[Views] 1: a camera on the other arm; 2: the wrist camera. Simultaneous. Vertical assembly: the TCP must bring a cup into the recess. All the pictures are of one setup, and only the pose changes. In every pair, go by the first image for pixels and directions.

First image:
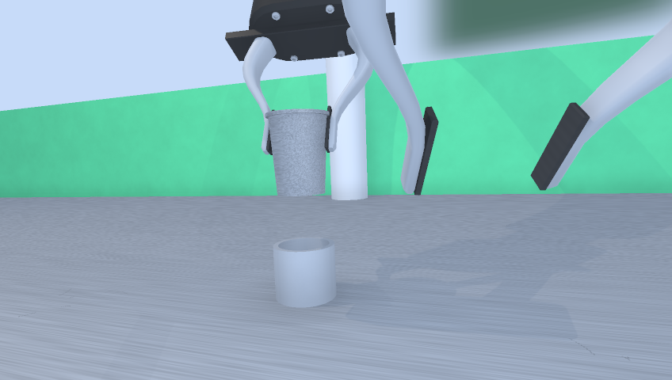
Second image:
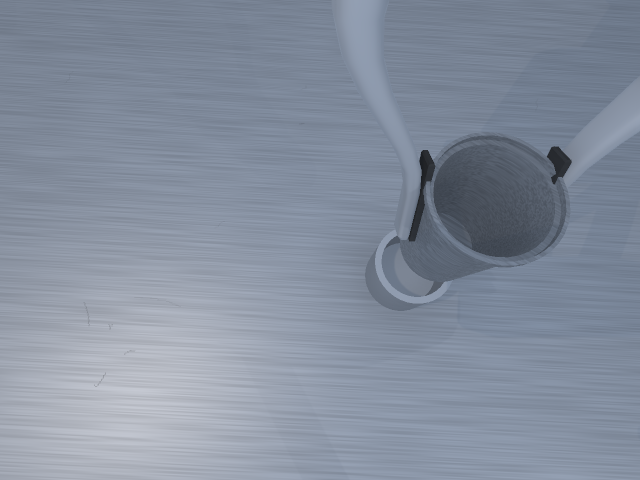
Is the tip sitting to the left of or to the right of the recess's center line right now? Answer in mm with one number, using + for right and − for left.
0
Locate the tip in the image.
[301, 193]
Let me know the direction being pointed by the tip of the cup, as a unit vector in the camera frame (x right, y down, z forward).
[0.04, 0.99, 0.10]

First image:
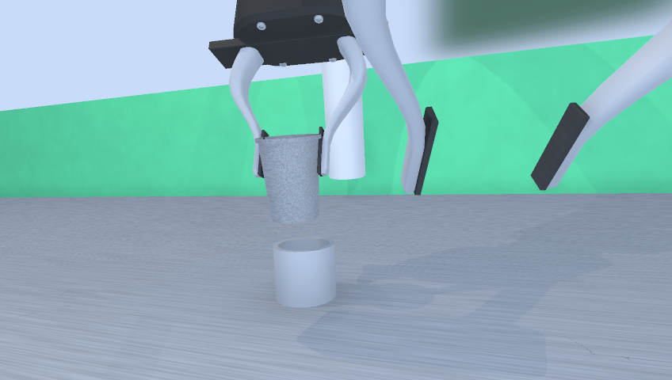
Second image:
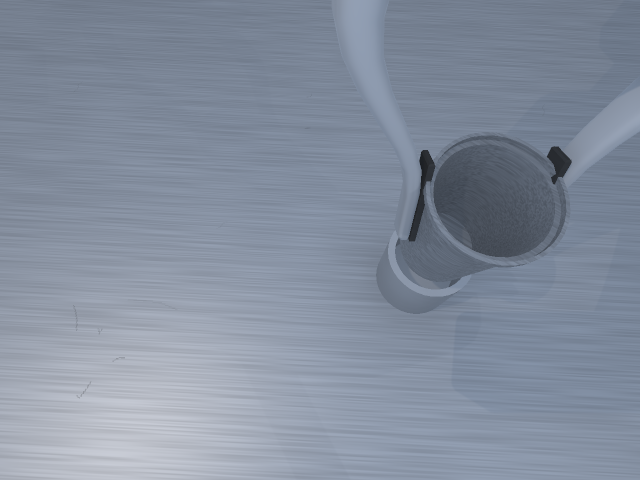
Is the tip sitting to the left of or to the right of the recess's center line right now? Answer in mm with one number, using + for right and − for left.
-4
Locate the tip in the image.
[295, 216]
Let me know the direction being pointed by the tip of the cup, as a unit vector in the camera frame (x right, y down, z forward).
[0.06, 0.97, 0.22]

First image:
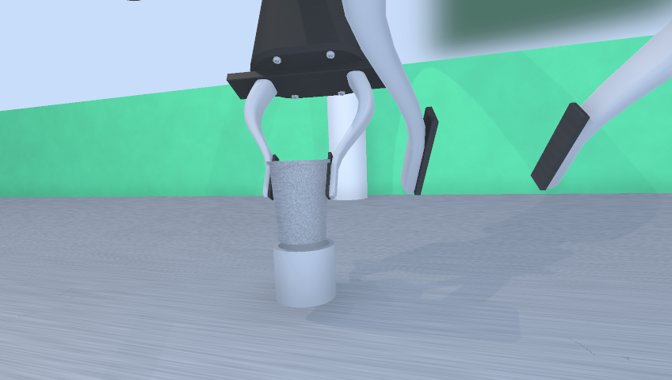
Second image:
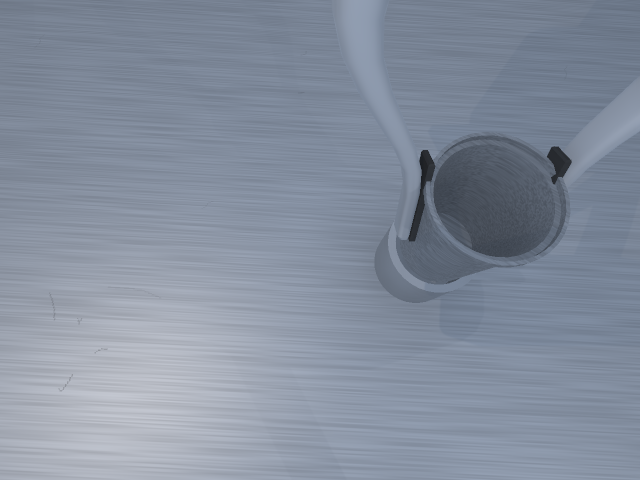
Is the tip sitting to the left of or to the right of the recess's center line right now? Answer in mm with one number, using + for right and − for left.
-1
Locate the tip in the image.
[302, 238]
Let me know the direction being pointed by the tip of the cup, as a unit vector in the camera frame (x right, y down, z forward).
[0.04, 0.99, 0.10]

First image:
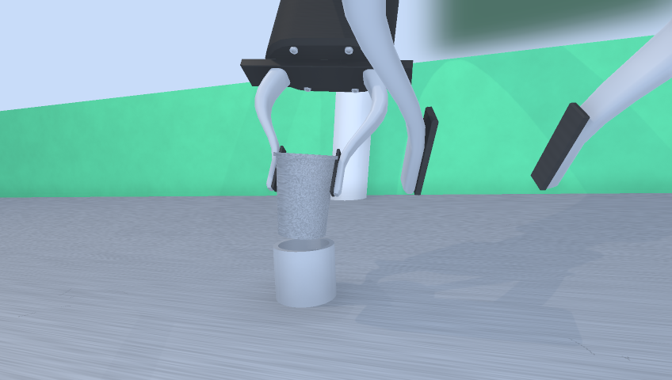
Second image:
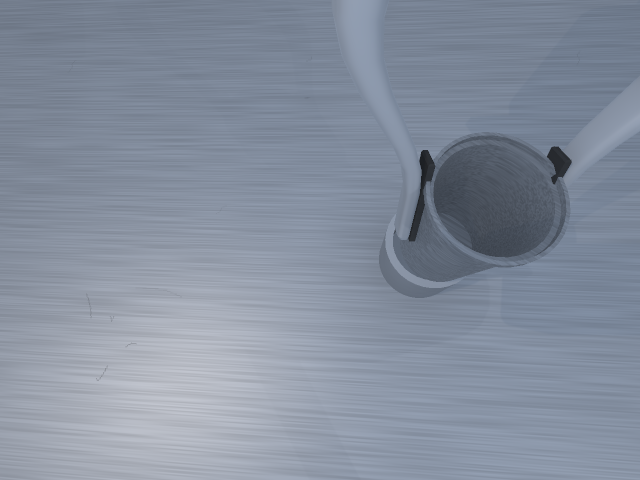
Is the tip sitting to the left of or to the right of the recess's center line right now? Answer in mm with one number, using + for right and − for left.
-1
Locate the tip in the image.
[301, 233]
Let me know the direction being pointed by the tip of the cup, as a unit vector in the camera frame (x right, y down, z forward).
[-0.06, 0.99, 0.11]

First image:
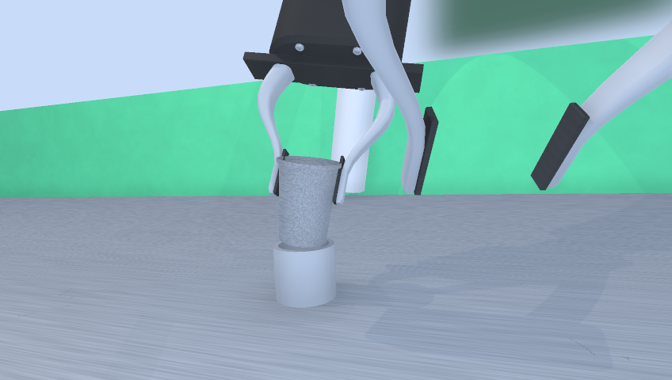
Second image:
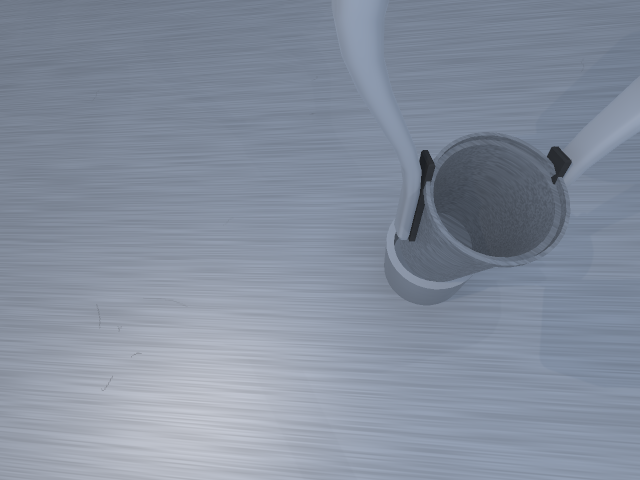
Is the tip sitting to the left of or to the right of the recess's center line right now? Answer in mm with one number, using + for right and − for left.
-1
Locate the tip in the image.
[302, 238]
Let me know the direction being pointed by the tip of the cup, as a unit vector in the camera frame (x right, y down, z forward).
[-0.10, 0.97, 0.21]

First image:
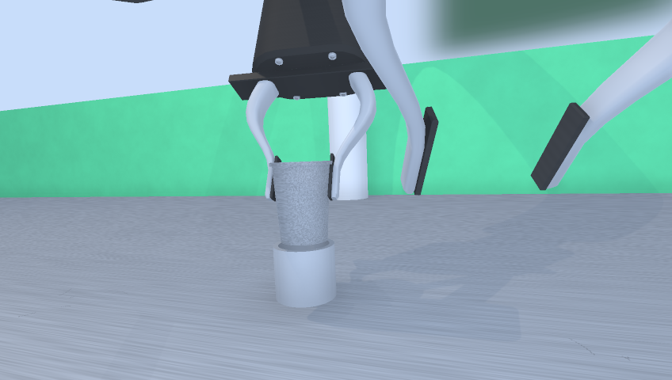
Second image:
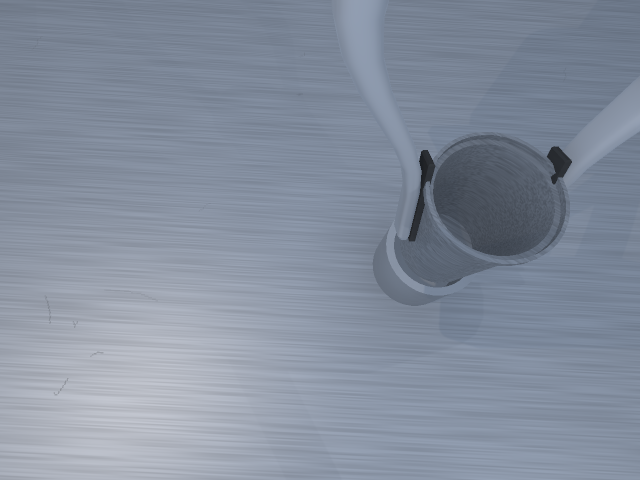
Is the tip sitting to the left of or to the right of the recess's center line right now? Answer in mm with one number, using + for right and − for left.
0
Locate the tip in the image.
[304, 239]
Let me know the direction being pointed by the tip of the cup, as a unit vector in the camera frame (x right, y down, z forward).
[0.04, 1.00, 0.09]
